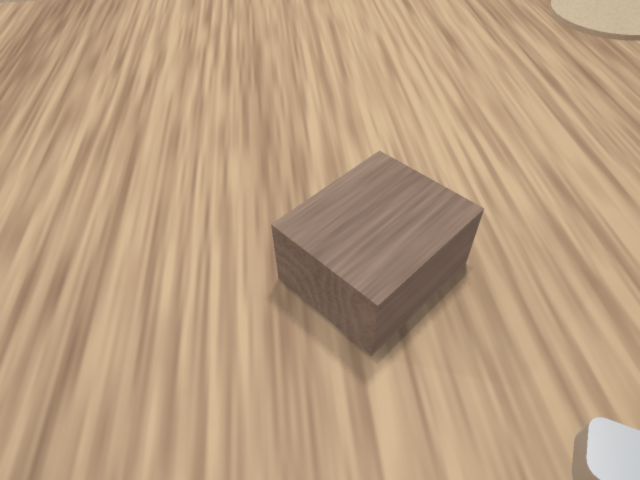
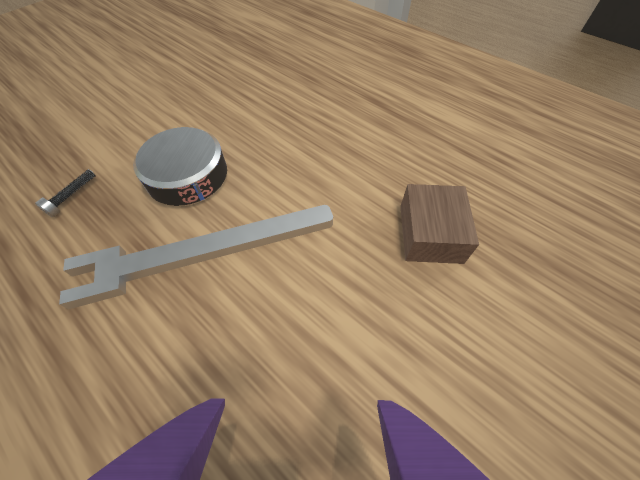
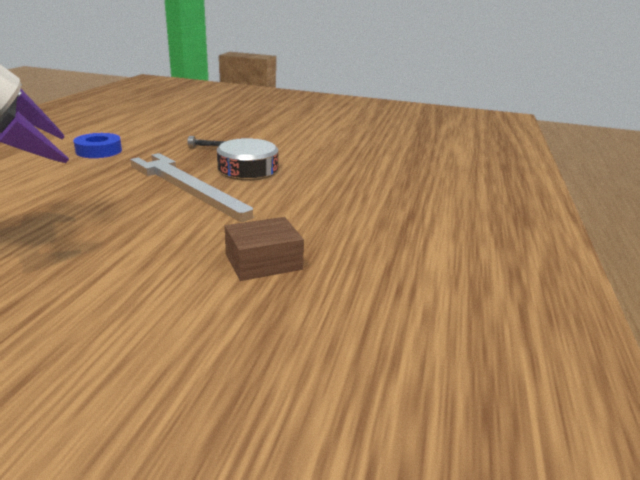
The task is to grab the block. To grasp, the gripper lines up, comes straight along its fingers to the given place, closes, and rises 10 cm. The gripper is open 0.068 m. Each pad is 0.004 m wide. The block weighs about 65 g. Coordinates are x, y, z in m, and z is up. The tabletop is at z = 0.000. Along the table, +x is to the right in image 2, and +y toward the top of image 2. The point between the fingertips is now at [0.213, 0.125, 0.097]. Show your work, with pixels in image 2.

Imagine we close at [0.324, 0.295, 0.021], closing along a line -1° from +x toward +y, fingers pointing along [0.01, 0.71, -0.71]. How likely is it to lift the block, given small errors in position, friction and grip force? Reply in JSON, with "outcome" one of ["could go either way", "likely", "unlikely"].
Open fingertips: [394, 206] and [468, 206]
Their height above the table: 0.021 m
Way in: clear.
The fingers overlap it by 0.019 m from their tips.
Width at the pads: 0.052 m
Once gripped, the pads press on it head-on.
Weight: about 65 g
Center of mass: [435, 223]
The pads can hold that.
Answer: {"outcome": "likely"}
